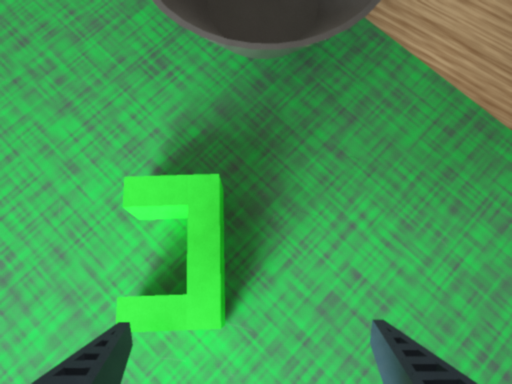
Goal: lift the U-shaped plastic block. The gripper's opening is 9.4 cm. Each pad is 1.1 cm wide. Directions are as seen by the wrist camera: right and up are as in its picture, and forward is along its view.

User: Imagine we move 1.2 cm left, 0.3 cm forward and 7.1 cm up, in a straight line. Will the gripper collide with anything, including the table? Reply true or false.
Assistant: false

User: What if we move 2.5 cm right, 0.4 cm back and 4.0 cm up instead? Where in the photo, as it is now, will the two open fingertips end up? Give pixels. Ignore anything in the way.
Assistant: (193, 233) and (438, 231)
